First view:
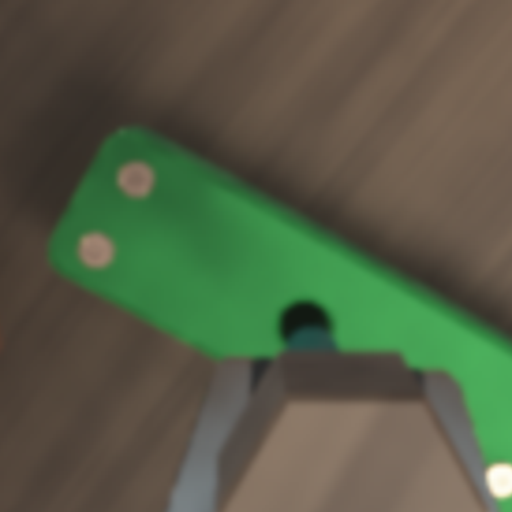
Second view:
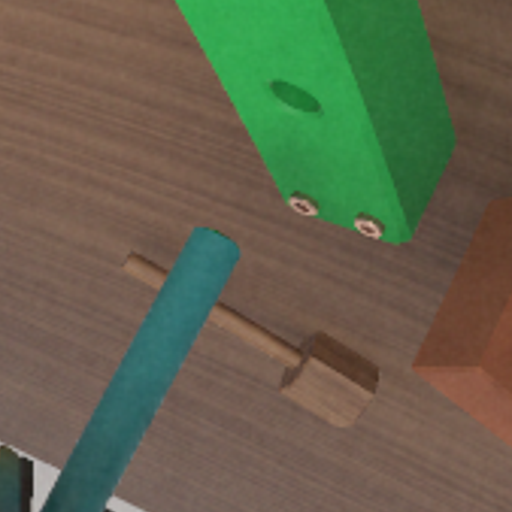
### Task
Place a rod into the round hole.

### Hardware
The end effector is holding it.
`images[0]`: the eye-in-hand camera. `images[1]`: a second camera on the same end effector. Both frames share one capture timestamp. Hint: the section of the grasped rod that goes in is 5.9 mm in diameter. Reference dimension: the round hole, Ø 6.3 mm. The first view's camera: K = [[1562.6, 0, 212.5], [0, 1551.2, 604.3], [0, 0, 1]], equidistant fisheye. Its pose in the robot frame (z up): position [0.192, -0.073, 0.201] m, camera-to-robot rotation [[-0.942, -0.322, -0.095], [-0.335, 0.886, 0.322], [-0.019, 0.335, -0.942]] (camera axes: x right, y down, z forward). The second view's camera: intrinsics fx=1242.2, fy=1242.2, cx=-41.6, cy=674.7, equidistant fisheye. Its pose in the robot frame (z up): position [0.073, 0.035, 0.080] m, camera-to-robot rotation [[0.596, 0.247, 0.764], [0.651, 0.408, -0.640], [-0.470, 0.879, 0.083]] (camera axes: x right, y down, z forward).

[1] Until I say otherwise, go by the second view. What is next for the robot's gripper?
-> It's lined up and straight, so guide it straight in.
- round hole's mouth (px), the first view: (304, 326)
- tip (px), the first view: (311, 354)
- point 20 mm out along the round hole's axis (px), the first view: (311, 356)
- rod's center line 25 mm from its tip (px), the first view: (324, 400)
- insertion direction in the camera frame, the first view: [0.02, -0.33, 0.94]
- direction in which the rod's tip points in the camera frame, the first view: [0.02, -0.33, 0.94]
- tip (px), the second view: (218, 239)
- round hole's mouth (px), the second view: (293, 100)
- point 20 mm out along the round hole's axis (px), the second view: (217, 243)
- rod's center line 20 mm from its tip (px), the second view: (133, 395)
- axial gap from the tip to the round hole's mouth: 19.5 mm
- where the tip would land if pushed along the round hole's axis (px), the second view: (292, 100)
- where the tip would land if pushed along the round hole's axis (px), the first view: (304, 325)

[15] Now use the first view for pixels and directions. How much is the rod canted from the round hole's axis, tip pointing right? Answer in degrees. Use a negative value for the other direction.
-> 0
